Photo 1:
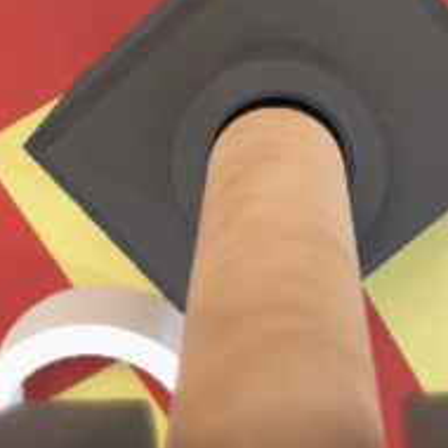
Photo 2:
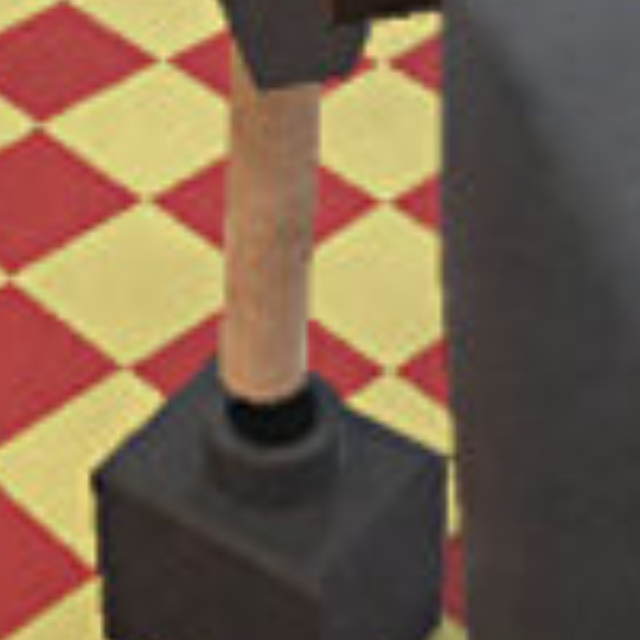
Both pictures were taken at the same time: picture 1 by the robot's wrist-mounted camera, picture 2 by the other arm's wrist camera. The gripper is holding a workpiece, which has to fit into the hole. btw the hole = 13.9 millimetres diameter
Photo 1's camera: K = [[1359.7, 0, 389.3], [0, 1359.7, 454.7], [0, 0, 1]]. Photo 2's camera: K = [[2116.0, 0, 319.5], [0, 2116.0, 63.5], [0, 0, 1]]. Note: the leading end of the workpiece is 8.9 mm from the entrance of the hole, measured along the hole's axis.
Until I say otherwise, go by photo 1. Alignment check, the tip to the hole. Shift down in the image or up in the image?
down
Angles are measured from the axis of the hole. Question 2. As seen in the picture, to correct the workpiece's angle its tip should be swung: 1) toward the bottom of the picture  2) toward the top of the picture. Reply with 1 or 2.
1
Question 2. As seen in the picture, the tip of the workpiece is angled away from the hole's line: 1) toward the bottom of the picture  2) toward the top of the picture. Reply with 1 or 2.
2
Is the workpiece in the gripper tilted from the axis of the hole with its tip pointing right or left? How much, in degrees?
left, 0.7°
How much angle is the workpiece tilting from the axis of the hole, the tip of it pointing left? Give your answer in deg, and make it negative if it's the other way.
0.7
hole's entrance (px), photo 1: (277, 168)
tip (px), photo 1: (276, 175)
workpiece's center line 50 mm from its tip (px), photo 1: (275, 414)
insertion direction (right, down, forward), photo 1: [-0.06, -0.43, 0.90]
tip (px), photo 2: (263, 370)
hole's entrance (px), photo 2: (273, 411)
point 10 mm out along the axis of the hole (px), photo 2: (273, 363)
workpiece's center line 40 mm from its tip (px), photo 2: (272, 155)
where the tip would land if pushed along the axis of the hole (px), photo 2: (263, 413)
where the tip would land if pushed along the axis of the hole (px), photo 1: (278, 153)
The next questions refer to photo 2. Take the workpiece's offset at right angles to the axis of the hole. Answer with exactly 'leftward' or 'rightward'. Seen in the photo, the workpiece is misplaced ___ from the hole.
leftward
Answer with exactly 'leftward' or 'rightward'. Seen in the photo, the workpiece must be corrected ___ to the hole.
rightward
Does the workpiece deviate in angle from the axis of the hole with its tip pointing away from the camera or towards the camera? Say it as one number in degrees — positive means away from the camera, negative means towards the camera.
-1.3
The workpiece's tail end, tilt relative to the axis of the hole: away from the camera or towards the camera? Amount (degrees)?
away, 1.3°
